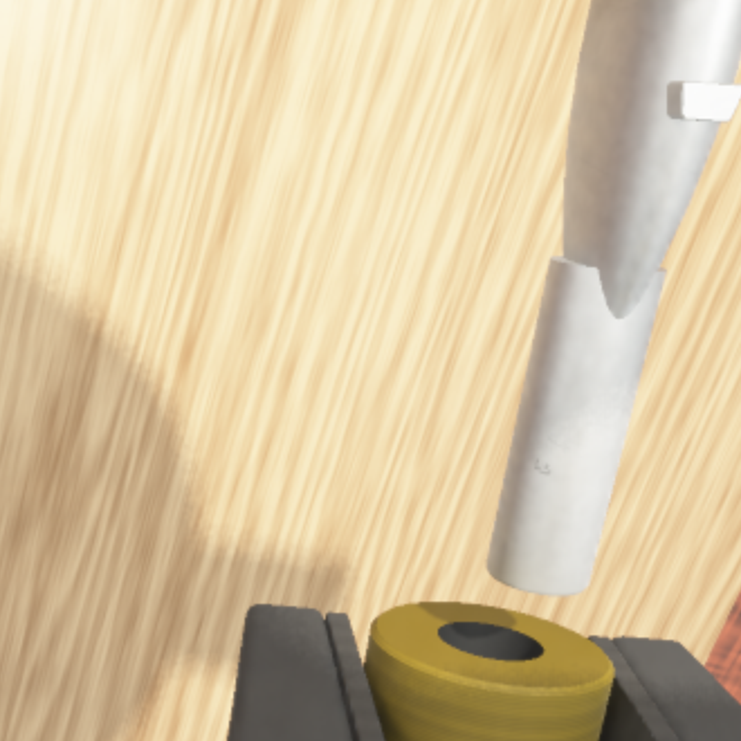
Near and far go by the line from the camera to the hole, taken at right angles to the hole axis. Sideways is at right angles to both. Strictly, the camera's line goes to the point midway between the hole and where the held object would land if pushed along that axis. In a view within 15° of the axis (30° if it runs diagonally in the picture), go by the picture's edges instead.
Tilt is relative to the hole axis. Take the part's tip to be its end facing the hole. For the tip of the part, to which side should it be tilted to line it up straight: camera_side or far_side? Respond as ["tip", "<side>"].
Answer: ["tip", "camera_side"]
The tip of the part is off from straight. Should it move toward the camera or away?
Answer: toward
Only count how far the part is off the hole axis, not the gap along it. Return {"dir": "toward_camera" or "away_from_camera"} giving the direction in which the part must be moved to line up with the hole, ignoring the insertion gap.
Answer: {"dir": "away_from_camera"}
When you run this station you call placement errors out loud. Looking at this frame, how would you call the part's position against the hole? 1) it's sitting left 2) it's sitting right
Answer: 2
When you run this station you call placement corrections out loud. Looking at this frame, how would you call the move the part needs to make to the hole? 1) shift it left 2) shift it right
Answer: 1
